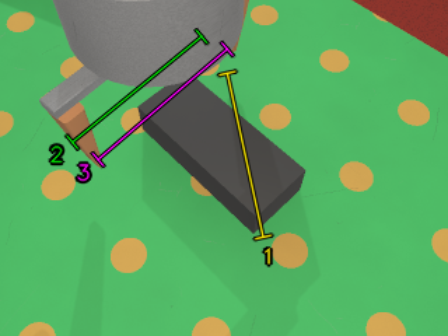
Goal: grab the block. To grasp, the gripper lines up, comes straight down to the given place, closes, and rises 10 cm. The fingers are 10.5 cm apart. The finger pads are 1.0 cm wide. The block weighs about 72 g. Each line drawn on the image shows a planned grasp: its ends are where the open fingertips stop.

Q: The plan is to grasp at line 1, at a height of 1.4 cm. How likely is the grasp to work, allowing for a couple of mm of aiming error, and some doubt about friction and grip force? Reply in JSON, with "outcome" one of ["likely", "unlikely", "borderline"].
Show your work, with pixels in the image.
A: Open fingertips: (227, 73) and (263, 237)
Way in: clear.
The fingers overlap it by 1.0 cm from their tips.
Width at the pads: 6.5 cm
Once gripped, the pads press on it about 15° from head-on.
Weight: about 72 g
Center of mass: (218, 148), 1.9 cm horizontally from the middle of where it's gripped
The pads can hold that.
Answer: {"outcome": "likely"}
